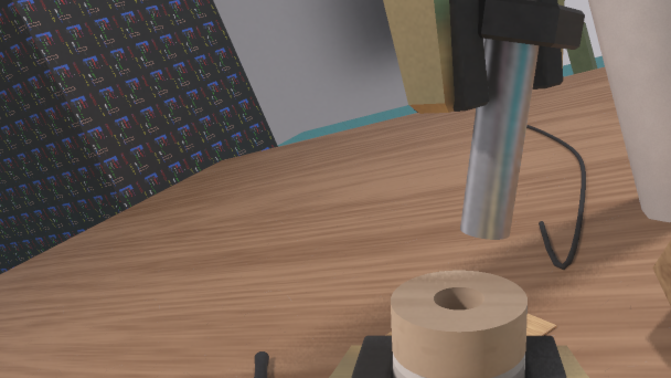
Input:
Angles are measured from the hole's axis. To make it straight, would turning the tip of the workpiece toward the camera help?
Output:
No
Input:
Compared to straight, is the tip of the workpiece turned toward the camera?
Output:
Yes
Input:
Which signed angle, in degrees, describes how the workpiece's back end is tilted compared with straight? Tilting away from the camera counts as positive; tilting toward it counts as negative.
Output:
+4°
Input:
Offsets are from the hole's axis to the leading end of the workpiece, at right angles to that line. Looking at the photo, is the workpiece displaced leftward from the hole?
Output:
No
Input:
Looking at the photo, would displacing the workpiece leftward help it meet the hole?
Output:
Yes
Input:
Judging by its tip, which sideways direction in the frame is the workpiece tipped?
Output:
Left
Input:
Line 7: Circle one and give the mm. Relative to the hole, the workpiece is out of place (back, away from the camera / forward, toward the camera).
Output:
Forward, toward the camera, 3 mm
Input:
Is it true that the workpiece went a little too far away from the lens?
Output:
No
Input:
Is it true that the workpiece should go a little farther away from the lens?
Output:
Yes
